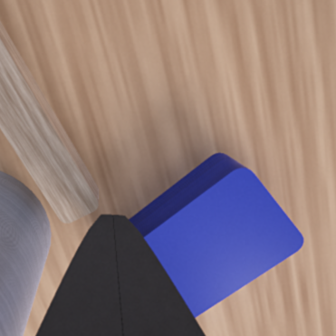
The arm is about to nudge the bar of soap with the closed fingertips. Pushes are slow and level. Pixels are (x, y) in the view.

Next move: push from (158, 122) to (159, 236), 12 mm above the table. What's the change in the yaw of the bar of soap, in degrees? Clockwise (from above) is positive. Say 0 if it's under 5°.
-16

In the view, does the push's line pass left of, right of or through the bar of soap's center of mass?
Left of it

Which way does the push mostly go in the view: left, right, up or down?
down
